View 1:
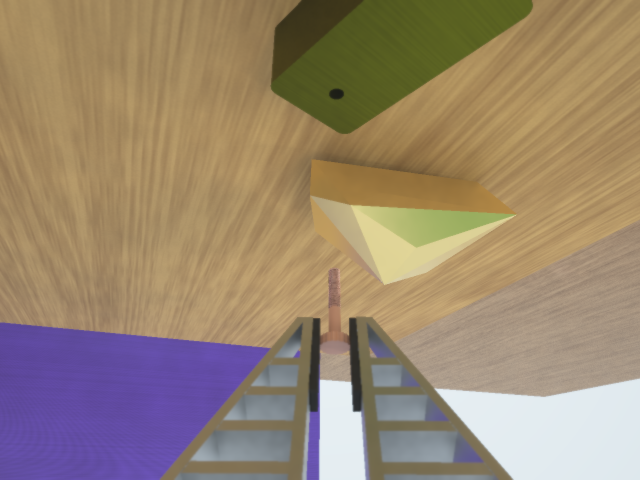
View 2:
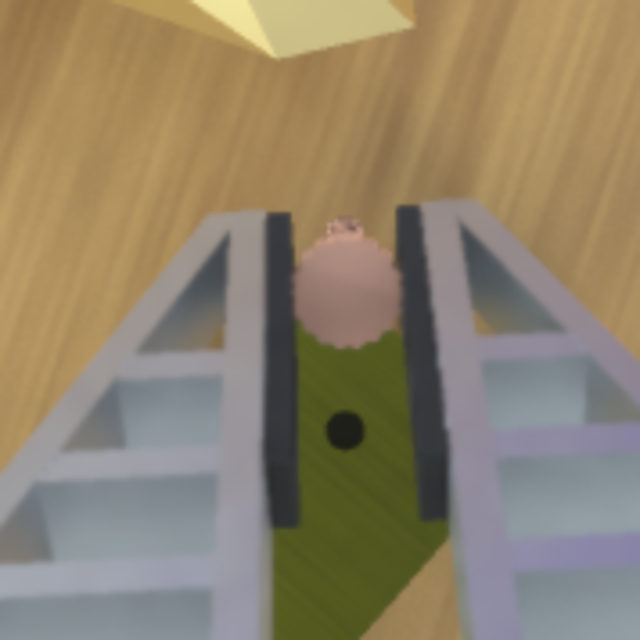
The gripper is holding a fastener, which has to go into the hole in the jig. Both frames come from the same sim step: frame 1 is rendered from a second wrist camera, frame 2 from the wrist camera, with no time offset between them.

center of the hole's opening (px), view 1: (336, 94)
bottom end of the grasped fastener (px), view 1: (334, 270)
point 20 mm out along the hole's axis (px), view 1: (337, 156)
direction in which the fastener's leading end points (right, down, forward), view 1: [0.01, -0.78, 0.63]
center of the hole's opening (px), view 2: (345, 430)
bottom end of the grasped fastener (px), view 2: (344, 235)
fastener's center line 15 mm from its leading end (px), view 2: (346, 274)
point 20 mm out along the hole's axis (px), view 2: (345, 447)
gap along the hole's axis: 43 mm
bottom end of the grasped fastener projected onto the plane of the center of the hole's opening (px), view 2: (345, 252)
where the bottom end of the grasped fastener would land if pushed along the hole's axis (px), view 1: (333, 137)
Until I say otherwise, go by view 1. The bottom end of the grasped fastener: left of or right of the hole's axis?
left
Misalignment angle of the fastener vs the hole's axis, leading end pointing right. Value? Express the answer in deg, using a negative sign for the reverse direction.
0
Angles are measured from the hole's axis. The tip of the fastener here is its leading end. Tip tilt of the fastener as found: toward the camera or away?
As found, the tip is tilted 12° away from the camera.
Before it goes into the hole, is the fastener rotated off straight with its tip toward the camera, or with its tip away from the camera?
It's rotated with its tip away from the camera.
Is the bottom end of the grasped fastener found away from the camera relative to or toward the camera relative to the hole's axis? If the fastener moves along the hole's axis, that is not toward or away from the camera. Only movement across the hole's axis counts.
away
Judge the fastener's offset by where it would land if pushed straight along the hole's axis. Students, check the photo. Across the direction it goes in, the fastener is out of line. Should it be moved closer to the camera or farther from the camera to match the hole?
Closer
